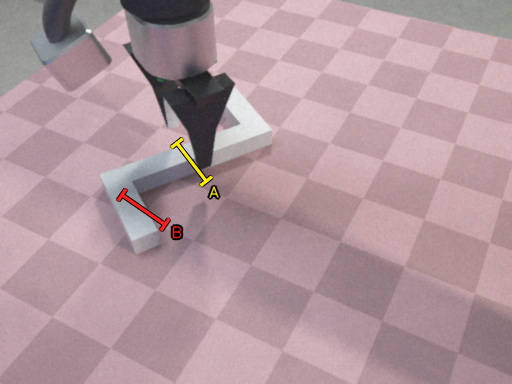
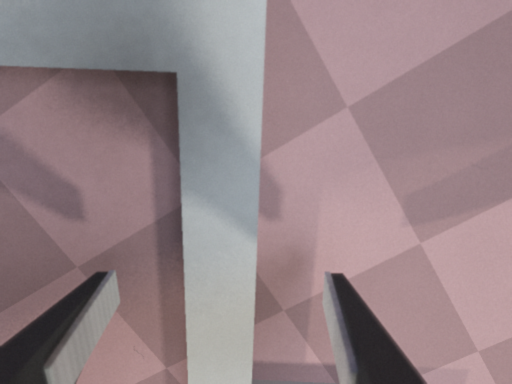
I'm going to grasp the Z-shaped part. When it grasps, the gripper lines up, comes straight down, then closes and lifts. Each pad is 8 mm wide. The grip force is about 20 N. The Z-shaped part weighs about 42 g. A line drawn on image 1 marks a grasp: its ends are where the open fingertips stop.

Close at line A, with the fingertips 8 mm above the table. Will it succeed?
Yes
